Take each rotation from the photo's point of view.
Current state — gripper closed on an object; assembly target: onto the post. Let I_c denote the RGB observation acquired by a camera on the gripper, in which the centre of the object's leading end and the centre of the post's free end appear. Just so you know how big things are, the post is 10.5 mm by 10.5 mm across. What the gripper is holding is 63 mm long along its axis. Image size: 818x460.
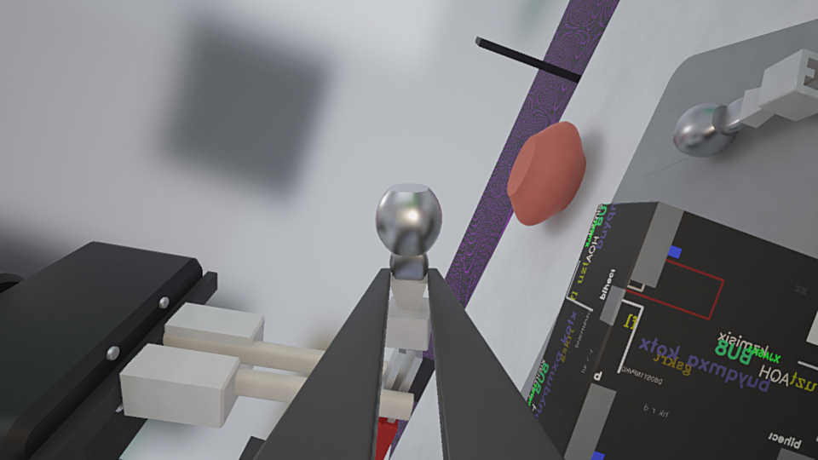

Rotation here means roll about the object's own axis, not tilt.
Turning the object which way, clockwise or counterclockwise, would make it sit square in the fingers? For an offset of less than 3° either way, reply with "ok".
counterclockwise

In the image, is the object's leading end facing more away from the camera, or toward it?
away

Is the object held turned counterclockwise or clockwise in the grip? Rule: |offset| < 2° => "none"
clockwise
